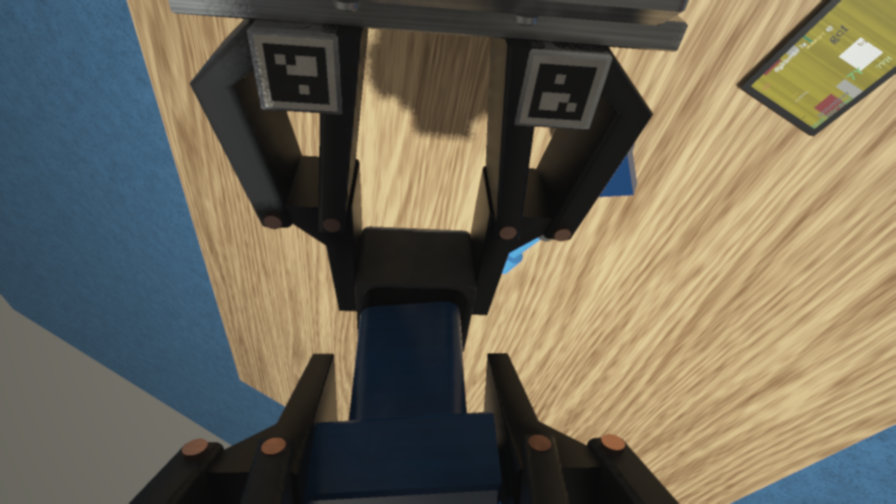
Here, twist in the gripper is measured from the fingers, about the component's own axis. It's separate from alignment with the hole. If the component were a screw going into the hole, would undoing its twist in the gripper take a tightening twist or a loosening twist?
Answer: It would take a tightening twist of 7 degrees.
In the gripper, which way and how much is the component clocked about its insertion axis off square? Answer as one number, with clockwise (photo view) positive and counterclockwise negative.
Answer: -7°
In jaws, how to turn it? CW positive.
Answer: +7°
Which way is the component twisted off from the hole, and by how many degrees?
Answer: Counterclockwise, 9°
